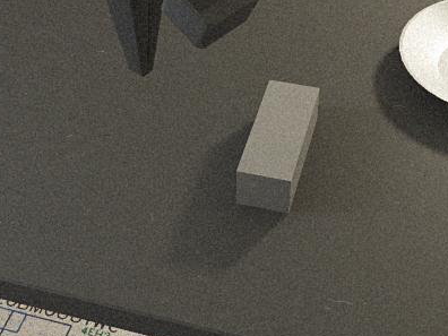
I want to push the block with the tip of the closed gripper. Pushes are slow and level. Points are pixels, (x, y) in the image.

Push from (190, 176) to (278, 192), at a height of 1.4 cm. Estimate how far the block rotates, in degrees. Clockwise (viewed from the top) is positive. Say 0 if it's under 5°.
-31
